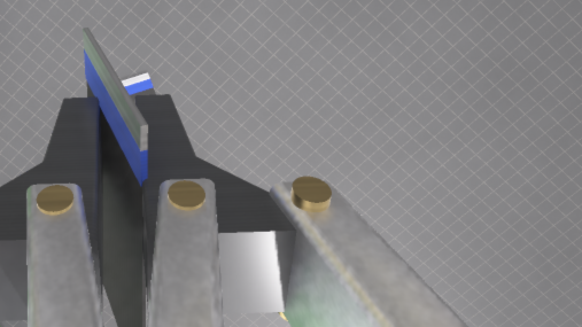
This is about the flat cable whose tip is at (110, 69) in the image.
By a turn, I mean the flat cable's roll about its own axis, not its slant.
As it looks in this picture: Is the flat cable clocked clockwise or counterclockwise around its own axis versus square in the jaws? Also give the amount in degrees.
16.6 deg counterclockwise
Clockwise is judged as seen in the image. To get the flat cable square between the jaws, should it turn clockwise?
Yes
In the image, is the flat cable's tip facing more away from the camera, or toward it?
Toward
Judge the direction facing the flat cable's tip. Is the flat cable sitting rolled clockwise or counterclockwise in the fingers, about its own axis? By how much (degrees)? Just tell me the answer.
16.6 deg counterclockwise
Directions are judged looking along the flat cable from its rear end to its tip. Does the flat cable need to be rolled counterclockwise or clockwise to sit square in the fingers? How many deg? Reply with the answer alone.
16.6 deg counterclockwise
